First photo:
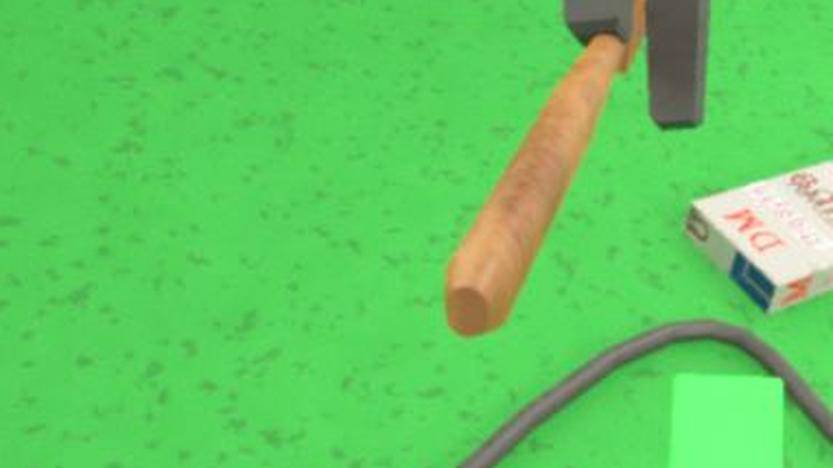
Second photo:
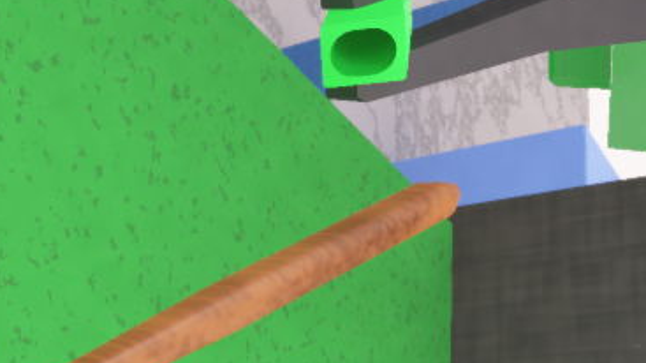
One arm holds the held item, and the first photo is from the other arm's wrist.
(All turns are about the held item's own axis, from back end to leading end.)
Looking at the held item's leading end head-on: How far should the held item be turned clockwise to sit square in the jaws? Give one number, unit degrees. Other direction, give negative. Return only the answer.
-26.5
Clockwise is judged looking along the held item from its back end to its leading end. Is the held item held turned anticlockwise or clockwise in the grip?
Anticlockwise
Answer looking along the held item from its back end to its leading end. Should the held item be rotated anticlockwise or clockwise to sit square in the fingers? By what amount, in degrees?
26.5° clockwise
